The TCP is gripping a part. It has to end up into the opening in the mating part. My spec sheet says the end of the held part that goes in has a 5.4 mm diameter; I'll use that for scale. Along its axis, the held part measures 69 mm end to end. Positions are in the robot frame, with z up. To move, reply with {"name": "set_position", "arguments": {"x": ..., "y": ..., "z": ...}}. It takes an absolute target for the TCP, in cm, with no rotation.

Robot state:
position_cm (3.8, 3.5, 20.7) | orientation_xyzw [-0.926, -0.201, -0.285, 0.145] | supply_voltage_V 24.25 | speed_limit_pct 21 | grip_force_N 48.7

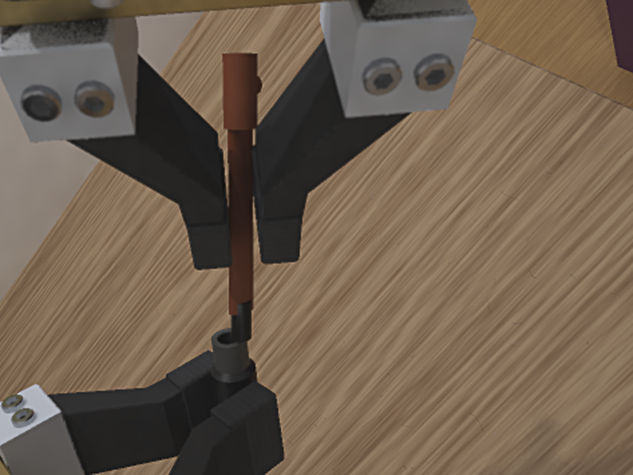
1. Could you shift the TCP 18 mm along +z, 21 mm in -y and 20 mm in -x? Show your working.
Now at (3.8, 3.5, 20.7)
Move by (-2.0, -2.1, 1.8)
x: 3.8 - 2.0 = 1.8
y: 3.5 - 2.1 = 1.4
z: 20.7 + 1.8 = 22.5
Final answer: {"name": "set_position", "arguments": {"x": 1.8, "y": 1.4, "z": 22.5}}
